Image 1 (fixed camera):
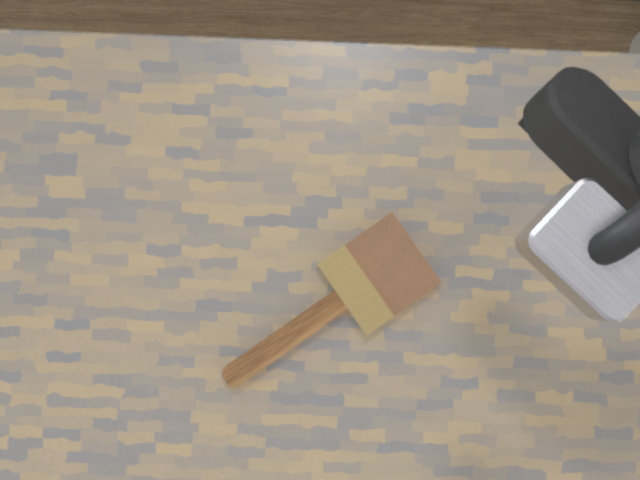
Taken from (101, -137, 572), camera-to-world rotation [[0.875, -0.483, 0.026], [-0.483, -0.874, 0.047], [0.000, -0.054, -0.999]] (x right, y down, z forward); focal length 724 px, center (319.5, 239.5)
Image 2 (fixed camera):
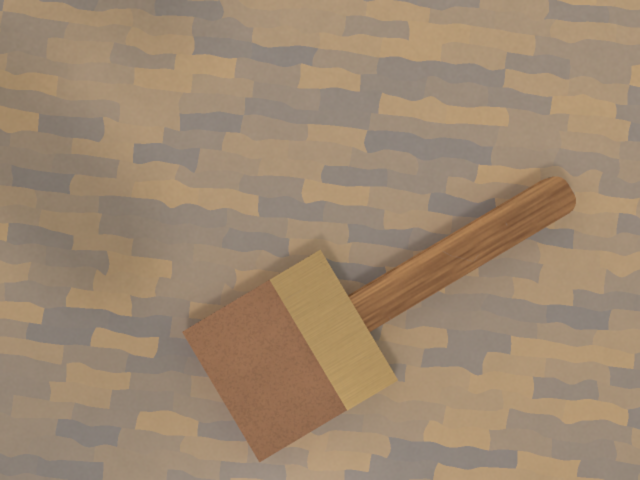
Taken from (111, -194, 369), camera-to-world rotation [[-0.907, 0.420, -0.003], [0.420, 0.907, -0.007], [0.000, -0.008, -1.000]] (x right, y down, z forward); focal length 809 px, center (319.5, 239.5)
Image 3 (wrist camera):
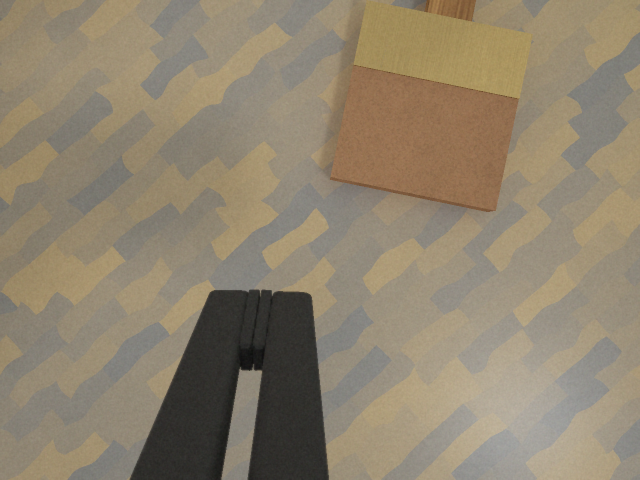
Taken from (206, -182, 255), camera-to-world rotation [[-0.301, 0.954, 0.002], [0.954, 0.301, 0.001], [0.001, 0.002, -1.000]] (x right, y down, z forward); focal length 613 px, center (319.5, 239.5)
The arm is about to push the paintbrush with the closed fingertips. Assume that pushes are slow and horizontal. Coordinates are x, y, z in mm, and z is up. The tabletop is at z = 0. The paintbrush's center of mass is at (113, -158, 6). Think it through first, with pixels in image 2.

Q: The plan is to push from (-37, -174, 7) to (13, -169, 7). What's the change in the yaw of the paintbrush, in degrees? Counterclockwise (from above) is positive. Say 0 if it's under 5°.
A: Center of mass: (348, 319)
Path: (637, 148) to (541, 205)
The line of the push goes through the center of mass.
That leaves almost no lever to turn it.
Answer: 0
